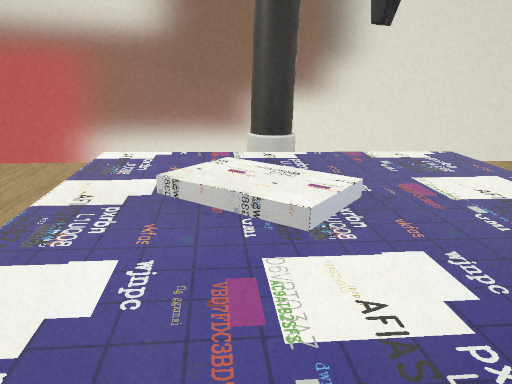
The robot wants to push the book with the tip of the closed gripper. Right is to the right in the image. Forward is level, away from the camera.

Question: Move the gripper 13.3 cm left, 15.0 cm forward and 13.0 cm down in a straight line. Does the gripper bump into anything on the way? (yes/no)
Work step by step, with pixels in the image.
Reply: Path of the gripper's tip: [380, 24] to [213, 160]
Height above the table: 15.8 cm to 2.8 cm
Nothing is in the way.
Answer: no
